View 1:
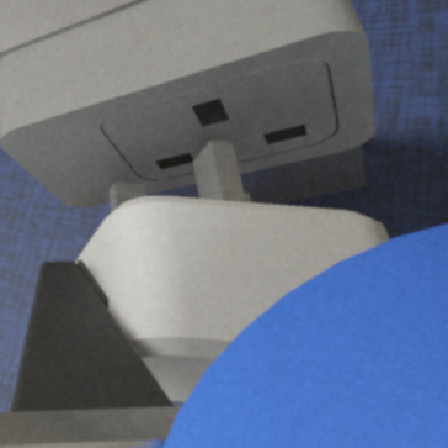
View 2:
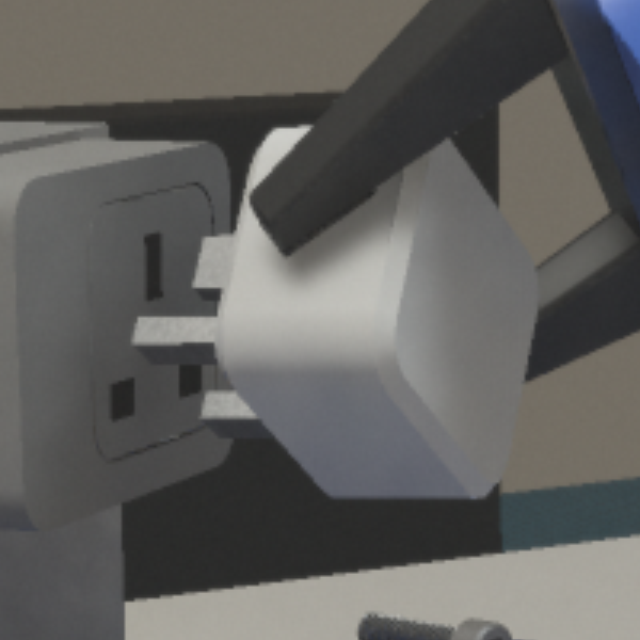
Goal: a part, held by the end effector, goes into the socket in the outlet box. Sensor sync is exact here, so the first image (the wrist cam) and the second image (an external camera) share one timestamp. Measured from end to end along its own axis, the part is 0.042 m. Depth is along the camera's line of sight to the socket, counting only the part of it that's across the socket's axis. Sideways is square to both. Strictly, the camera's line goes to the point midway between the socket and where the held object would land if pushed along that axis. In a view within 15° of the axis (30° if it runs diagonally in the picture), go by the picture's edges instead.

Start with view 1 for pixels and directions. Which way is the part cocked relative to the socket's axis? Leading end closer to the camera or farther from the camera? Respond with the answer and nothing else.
Farther
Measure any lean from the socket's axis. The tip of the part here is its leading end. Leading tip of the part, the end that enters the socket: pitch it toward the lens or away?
Toward the lens
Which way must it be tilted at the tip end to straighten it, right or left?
left
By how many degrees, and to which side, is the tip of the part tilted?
3° to the right
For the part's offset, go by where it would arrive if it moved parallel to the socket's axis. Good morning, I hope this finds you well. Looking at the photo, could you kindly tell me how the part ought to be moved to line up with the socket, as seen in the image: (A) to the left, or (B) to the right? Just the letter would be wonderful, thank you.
B
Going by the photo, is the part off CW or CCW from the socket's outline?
It's off 35° CW.
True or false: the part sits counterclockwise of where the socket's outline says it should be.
False.
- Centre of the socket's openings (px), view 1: x=218, y=129
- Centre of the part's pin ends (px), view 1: x=195, y=168
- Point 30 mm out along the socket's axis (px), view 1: x=256, y=270
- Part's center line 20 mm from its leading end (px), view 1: x=212, y=262
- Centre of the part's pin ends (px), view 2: x=190, y=317
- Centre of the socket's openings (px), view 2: x=155, y=320
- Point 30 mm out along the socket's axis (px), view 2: x=353, y=329
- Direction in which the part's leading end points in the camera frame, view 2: [-0.92, -0.04, 0.39]
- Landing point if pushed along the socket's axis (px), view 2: x=136, y=314
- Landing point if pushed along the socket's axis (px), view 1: x=187, y=134
